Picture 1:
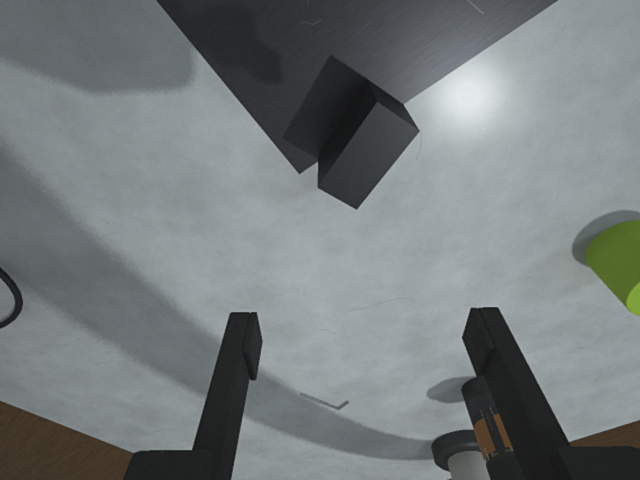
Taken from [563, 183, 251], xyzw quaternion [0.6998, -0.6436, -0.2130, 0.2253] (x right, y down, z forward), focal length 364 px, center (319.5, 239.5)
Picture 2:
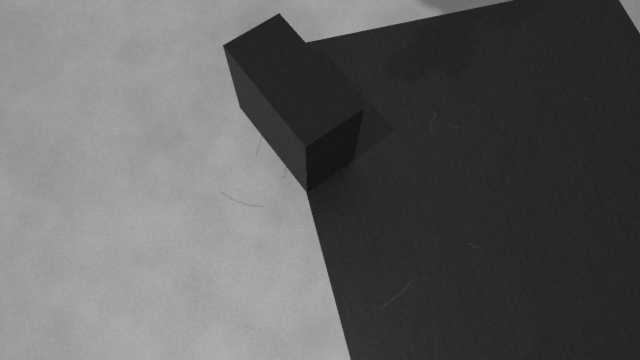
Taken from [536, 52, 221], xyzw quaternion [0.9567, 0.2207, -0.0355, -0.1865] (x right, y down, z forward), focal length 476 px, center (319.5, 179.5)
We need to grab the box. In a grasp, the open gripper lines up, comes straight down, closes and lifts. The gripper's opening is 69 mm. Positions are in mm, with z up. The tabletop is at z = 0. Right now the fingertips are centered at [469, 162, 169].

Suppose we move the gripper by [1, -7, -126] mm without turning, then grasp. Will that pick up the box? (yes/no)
yes

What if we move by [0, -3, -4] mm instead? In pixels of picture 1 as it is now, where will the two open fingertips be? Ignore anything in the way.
[269, 316] and [469, 313]

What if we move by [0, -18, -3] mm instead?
[313, 321] and [513, 318]
